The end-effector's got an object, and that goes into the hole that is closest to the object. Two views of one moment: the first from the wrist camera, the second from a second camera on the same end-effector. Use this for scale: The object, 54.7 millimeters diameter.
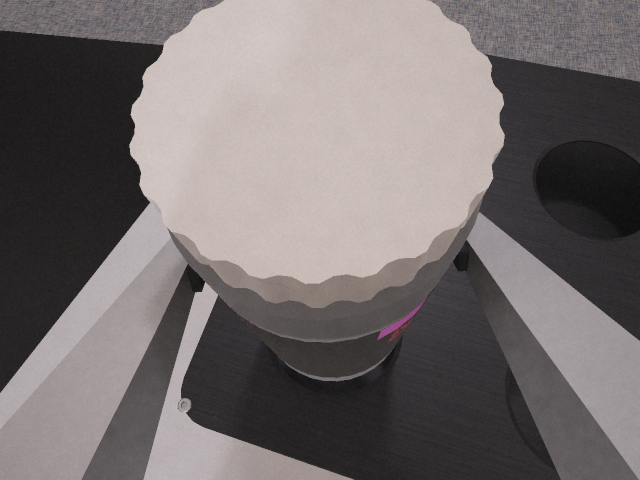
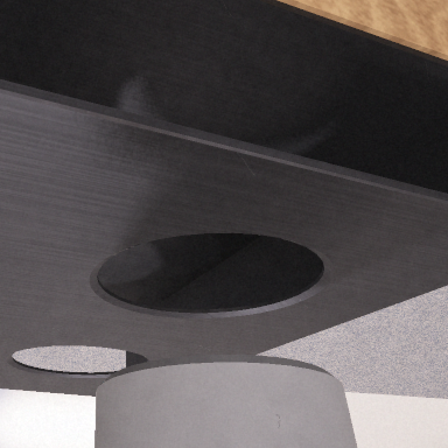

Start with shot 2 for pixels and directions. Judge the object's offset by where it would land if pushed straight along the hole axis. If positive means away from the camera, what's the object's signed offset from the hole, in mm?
+1.4 mm

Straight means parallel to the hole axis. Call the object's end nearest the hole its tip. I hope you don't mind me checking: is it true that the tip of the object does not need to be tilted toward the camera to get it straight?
No

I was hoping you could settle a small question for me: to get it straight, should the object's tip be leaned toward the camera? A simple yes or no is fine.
Yes
